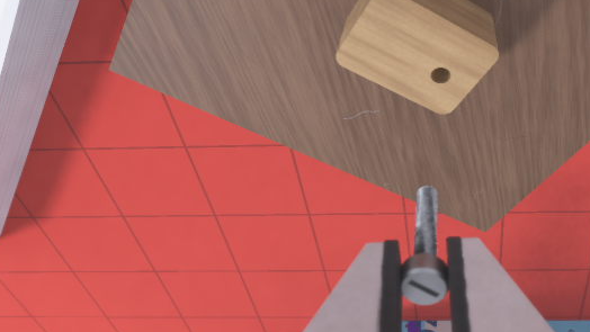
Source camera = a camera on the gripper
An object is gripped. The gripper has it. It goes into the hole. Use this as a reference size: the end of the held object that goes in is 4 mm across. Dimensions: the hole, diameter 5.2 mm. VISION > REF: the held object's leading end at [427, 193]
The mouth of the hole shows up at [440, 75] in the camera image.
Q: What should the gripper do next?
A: Swing the object's tail end 11° to the far side, pivoting on its tip. Move the object 2.8 mm right. Then guide it straight in.
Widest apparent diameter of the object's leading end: 21 px
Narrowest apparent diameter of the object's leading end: 17 px
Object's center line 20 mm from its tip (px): [424, 278]
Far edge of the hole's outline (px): [440, 83]
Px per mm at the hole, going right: 3.9
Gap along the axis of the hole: 37.2 mm
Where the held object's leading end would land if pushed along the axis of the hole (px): [429, 75]
